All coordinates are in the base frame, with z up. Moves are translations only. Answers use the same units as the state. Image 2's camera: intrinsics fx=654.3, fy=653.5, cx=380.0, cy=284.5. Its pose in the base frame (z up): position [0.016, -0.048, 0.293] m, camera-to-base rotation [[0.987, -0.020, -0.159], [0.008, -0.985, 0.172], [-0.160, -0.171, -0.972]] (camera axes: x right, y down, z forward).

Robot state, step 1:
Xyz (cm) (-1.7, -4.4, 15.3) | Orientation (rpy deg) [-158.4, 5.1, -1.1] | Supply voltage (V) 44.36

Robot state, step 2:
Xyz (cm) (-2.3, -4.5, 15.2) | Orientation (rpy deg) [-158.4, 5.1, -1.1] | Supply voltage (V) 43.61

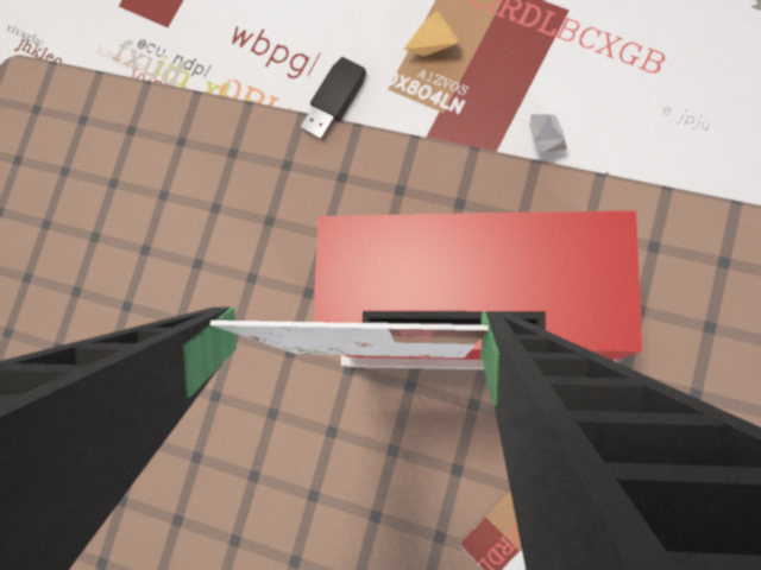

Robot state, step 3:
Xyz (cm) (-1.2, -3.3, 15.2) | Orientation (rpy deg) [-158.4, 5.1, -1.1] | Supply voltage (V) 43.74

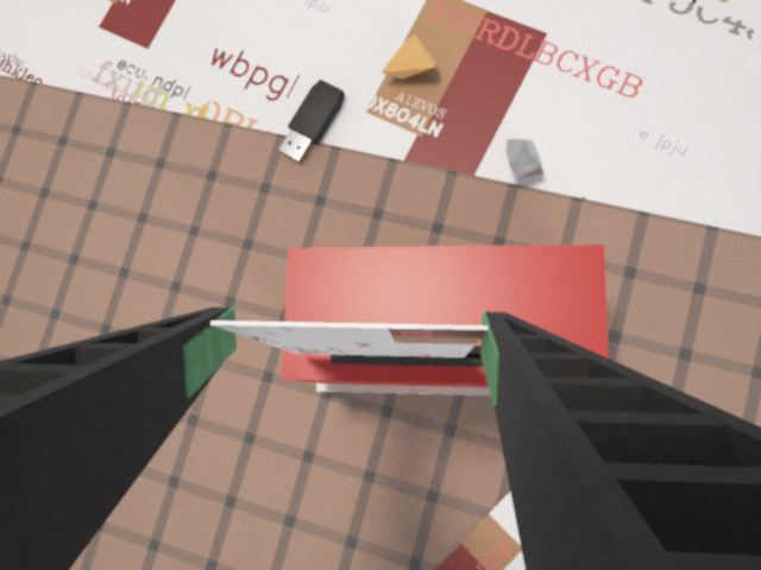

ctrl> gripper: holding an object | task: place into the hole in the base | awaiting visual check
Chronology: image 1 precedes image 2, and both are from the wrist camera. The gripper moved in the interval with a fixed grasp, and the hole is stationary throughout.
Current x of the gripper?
-1.2
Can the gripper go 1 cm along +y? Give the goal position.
(-1.2, -2.3, 15.2)
